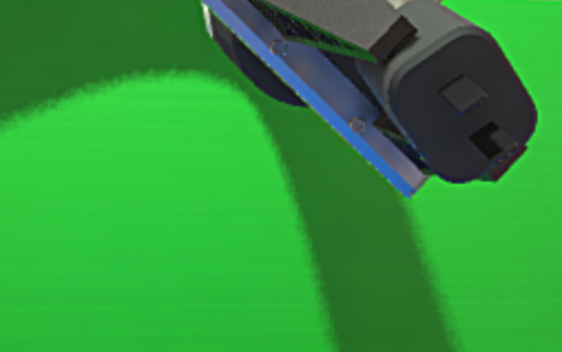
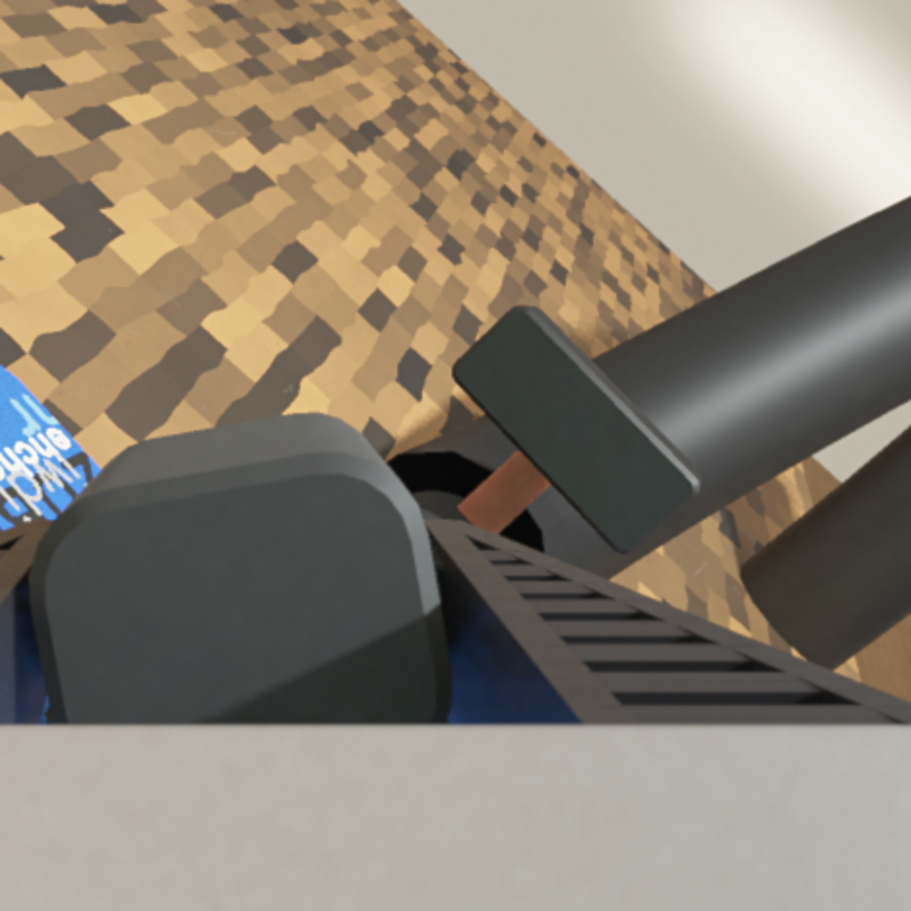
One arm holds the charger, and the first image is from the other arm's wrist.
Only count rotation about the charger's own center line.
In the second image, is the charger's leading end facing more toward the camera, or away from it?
away

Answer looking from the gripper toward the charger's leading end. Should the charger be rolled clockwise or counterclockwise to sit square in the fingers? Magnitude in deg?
clockwise, 10°

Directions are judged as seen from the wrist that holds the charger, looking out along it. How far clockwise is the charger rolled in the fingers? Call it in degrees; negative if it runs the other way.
-10
